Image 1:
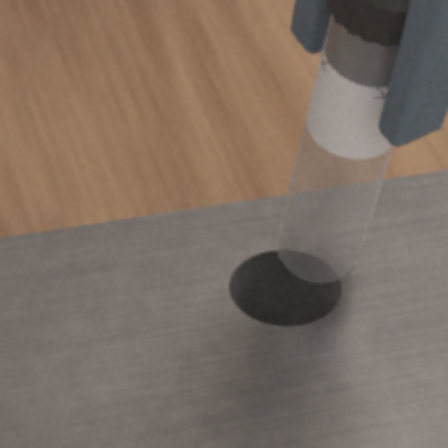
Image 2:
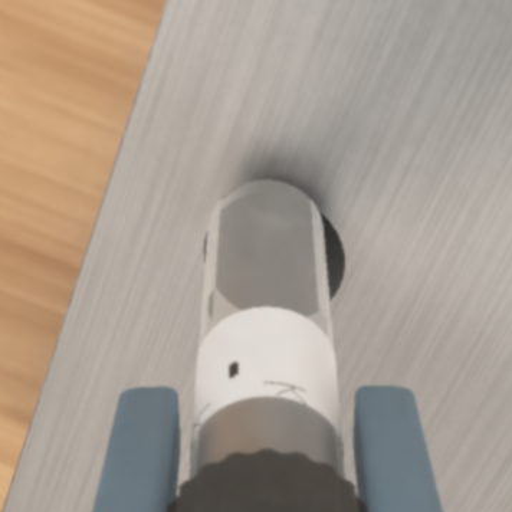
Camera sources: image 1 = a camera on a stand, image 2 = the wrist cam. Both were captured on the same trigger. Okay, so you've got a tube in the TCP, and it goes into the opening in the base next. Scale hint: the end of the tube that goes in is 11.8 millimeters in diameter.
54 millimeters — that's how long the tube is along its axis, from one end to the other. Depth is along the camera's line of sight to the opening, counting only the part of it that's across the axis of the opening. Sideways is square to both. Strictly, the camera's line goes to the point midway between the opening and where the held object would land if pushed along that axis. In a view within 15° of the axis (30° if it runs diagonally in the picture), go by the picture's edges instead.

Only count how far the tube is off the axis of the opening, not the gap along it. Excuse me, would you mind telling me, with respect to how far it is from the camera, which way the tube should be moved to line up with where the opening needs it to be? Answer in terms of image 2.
Farther from the camera
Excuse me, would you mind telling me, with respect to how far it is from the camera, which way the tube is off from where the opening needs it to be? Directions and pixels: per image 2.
Too near the camera
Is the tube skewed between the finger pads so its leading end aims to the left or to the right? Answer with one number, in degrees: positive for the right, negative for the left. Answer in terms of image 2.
0
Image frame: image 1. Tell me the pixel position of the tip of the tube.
(317, 252)
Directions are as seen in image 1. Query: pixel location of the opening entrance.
(285, 287)
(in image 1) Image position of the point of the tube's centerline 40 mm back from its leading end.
(371, 50)
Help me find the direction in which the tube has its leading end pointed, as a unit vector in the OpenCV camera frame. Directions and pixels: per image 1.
[-0.21, 0.69, 0.70]
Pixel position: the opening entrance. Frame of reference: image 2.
(273, 258)
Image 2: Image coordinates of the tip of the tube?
(265, 228)
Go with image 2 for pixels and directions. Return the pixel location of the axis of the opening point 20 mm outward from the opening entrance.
(233, 355)
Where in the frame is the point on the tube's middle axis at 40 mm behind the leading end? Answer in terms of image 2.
(266, 463)
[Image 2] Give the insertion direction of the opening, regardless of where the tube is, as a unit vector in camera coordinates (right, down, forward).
[0.20, -0.54, 0.82]
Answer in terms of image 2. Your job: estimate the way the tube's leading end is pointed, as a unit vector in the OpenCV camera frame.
[0.01, -0.56, 0.83]
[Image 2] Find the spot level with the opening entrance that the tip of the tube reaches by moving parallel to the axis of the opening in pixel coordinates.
(272, 213)
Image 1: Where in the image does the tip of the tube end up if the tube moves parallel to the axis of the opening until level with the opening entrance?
(315, 271)
